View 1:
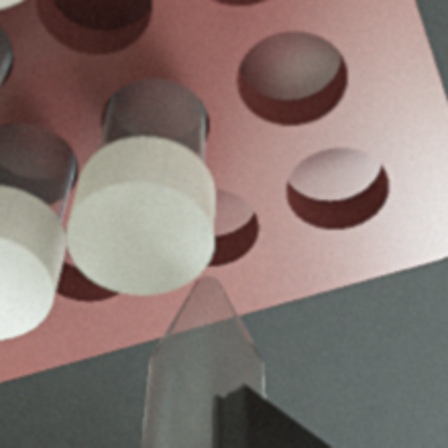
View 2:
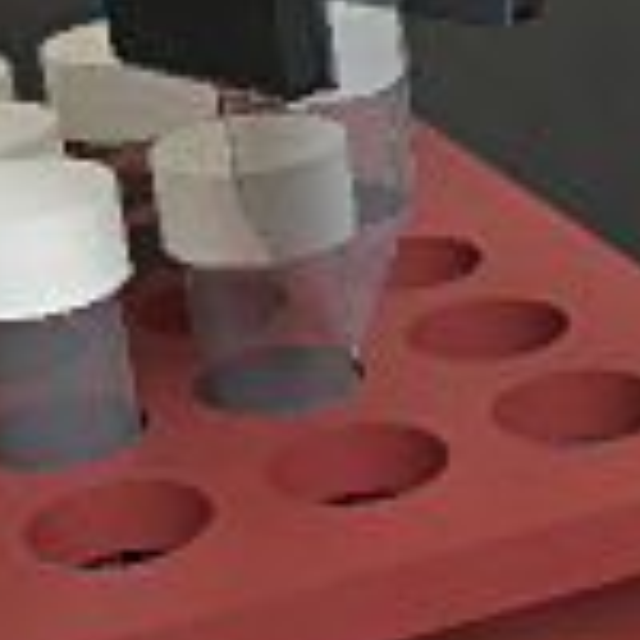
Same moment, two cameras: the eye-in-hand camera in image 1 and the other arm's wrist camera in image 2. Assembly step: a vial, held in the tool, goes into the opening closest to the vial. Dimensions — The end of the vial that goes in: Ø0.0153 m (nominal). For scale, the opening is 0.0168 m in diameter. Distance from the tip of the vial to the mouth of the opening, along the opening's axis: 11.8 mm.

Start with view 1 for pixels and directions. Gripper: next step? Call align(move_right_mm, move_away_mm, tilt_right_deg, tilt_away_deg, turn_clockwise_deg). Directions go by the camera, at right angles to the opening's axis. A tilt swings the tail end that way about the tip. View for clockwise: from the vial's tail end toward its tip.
align(-0.1, 0.2, 0, 0, 0)
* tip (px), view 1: (207, 285)
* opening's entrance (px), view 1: (208, 228)
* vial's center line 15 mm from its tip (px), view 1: (206, 377)
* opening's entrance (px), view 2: (357, 462)
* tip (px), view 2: (344, 339)
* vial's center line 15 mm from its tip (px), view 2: (325, 174)
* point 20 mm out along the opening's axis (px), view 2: (333, 251)
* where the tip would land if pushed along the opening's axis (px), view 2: (357, 461)
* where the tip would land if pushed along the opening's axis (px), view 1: (209, 227)
